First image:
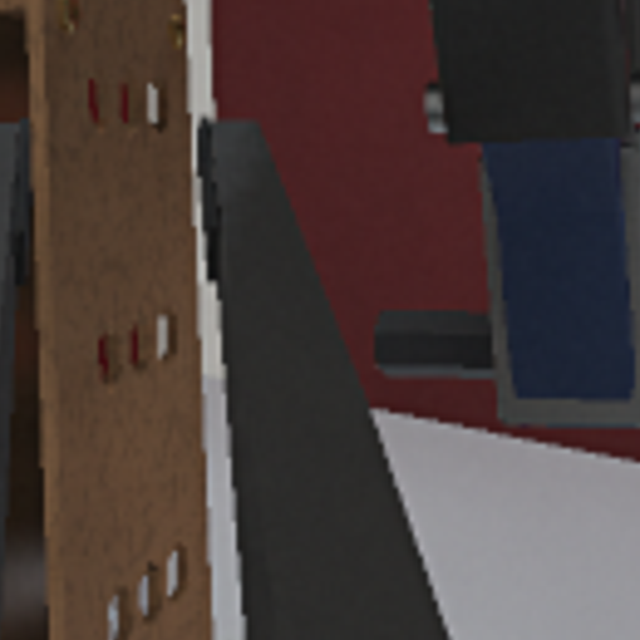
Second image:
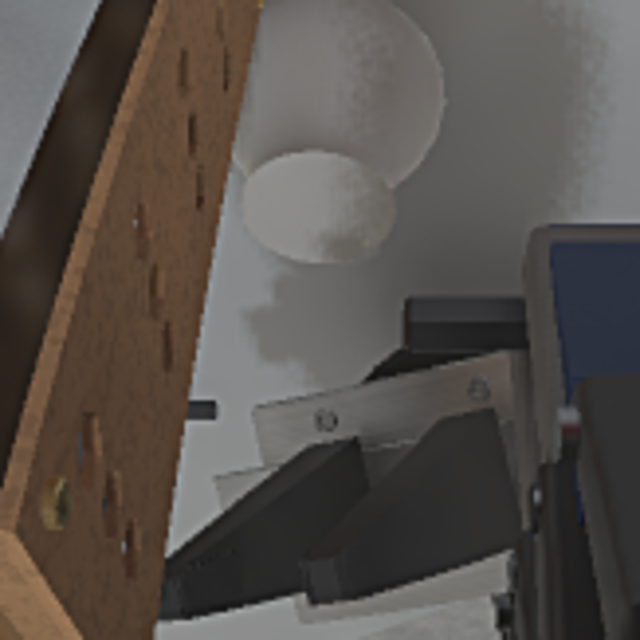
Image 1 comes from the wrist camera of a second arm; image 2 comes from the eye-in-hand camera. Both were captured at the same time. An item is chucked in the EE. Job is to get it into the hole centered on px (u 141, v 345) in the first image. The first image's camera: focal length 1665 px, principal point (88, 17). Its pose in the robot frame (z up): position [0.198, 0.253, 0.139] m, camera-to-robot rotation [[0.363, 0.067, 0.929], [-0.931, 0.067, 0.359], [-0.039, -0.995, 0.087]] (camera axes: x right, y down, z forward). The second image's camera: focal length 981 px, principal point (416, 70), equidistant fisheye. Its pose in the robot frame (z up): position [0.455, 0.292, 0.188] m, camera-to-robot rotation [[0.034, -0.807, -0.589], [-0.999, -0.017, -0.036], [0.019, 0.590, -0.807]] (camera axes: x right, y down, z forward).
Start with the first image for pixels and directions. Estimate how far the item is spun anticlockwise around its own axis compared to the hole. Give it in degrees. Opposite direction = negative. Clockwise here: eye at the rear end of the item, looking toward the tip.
6
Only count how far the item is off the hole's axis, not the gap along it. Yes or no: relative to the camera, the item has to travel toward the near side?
No
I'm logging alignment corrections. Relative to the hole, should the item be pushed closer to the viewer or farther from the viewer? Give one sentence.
It should be pushed farther from the viewer.
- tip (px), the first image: (379, 342)
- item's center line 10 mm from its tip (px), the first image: (477, 344)
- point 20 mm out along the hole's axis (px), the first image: (317, 346)
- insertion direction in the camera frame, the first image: [-0.93, 0.07, 0.36]
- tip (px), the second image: (404, 323)
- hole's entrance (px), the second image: (156, 290)
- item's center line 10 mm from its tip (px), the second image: (494, 324)
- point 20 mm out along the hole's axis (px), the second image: (336, 297)
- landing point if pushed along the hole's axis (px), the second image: (159, 316)
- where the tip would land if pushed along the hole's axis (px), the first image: (130, 342)
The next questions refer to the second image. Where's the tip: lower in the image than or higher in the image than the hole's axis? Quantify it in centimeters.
lower, 0.28 cm
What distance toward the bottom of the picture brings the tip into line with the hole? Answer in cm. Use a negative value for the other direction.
-0.28
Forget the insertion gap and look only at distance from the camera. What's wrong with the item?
Too far from the camera.
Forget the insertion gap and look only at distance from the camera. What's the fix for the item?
Move it toward the camera.
